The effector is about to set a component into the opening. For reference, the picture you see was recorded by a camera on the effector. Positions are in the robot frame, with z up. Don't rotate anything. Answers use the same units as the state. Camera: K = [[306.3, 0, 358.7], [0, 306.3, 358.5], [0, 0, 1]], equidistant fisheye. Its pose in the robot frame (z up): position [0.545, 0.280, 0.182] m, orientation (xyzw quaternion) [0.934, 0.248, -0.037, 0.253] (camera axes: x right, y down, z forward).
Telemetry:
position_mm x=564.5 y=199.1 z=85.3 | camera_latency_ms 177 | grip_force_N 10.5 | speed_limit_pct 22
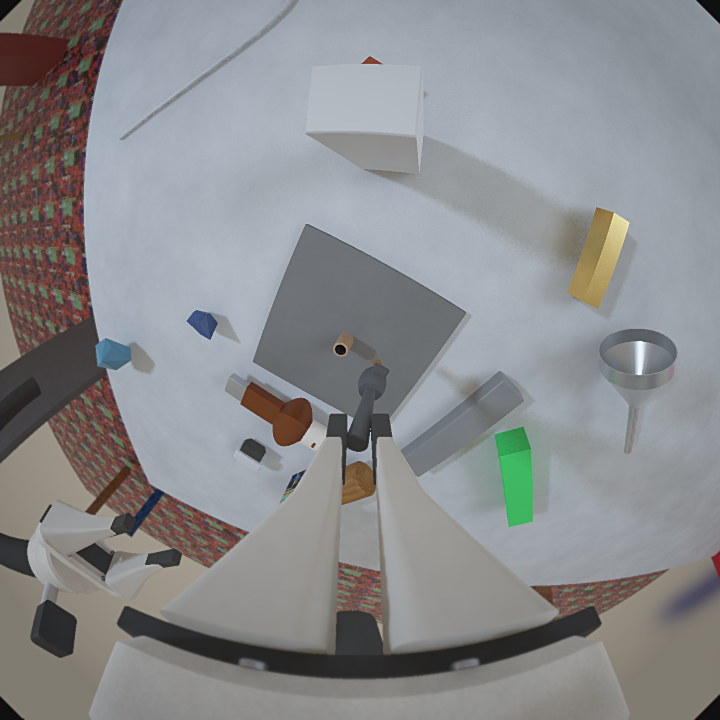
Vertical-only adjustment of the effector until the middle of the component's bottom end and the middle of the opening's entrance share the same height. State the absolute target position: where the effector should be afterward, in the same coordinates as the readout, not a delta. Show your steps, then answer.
Now at x=564.5 y=199.1 z=85.3
Move by x=0.0 y=0.0 z=-16.7
x: 564.5 + 0.0 = 564.5
y: 199.1 + 0.0 = 199.1
z: 85.3 - 16.7 = 68.6
Answer: x=564.5 y=199.1 z=68.6

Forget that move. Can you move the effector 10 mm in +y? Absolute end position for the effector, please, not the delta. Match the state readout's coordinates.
x=564.5 y=209.1 z=85.3
